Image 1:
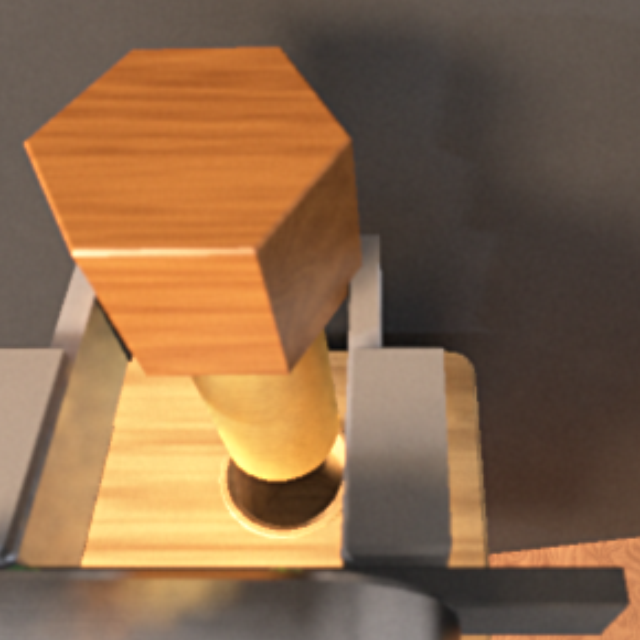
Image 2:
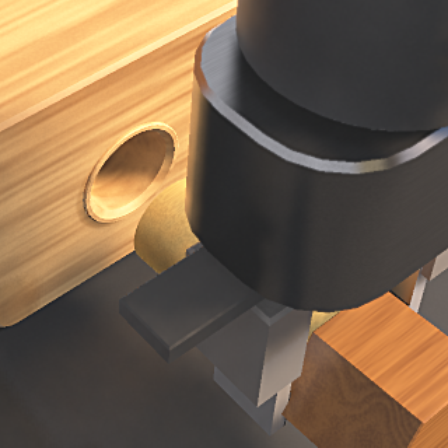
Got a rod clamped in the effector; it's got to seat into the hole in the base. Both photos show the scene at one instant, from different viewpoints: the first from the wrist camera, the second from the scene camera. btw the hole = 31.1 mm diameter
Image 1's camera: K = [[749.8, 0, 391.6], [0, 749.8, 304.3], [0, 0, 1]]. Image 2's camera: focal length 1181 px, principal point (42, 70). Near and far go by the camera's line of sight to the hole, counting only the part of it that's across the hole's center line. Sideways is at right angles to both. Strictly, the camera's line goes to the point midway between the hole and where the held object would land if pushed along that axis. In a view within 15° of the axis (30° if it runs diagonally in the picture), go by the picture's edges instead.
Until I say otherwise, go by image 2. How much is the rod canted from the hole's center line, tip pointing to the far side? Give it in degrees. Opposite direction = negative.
2

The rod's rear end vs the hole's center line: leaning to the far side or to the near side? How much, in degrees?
Near side, 2°

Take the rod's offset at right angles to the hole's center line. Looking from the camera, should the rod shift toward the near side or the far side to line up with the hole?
Near side
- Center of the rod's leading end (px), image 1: (282, 424)
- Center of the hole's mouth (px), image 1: (288, 469)
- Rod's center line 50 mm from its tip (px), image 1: (249, 326)
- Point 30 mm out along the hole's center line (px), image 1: (275, 420)
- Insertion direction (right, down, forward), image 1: [0.00, 0.59, 0.81]
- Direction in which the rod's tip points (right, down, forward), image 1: [0.02, 0.55, 0.83]
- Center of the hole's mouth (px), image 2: (133, 174)
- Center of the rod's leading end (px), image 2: (171, 219)
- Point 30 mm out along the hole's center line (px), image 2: (196, 231)
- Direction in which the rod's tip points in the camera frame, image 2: [-0.60, -0.48, 0.64]
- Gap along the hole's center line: 18.8 mm
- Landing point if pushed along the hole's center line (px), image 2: (132, 184)
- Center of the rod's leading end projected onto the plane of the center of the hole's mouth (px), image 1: (290, 454)
